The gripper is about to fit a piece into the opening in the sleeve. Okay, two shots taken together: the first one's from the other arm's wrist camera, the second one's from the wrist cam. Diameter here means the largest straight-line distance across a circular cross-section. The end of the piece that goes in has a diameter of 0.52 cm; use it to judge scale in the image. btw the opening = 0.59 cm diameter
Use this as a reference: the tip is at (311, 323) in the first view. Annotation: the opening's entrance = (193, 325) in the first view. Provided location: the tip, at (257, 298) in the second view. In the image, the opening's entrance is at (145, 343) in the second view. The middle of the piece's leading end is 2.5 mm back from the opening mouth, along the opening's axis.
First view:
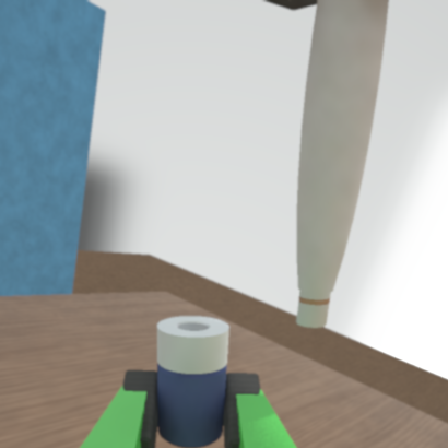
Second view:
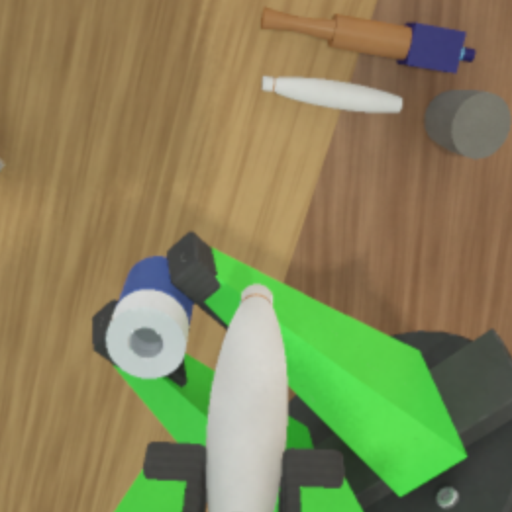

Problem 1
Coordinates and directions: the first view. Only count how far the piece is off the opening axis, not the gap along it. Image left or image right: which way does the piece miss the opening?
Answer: Image right
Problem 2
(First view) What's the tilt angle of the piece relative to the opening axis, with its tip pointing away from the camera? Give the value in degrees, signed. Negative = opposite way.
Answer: -1
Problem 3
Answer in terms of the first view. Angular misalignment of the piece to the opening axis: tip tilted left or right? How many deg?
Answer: right, 1°
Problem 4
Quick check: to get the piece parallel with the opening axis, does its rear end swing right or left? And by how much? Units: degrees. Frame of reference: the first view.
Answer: right, 1°
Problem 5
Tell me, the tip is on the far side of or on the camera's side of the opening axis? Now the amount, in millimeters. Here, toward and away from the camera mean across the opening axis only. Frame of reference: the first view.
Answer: camera's side, 2.5 mm
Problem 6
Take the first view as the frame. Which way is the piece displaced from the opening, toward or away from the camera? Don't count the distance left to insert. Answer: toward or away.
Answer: toward
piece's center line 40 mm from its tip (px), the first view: (346, 46)
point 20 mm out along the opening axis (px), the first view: (196, 213)
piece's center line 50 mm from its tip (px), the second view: (242, 480)
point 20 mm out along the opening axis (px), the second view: (129, 403)
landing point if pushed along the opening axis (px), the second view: (257, 292)
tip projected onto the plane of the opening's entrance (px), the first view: (309, 337)
